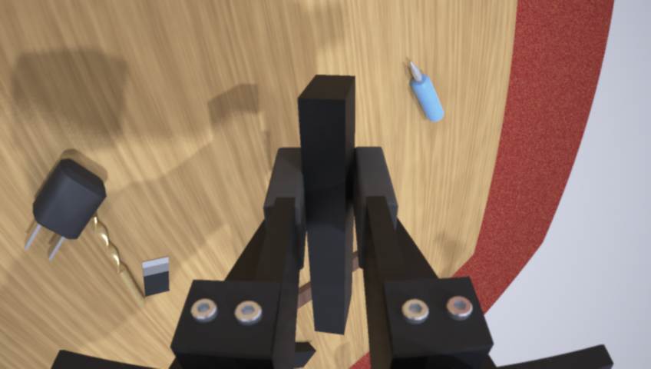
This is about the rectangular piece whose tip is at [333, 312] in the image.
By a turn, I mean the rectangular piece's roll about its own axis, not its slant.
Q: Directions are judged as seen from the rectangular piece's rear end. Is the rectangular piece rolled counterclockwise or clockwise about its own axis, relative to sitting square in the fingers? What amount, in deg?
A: clockwise, 11°
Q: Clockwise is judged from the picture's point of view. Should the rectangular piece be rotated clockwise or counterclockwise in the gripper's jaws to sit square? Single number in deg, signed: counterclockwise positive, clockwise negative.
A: 11
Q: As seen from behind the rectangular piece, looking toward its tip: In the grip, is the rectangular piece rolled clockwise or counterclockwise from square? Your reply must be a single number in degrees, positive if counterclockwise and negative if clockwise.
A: -11
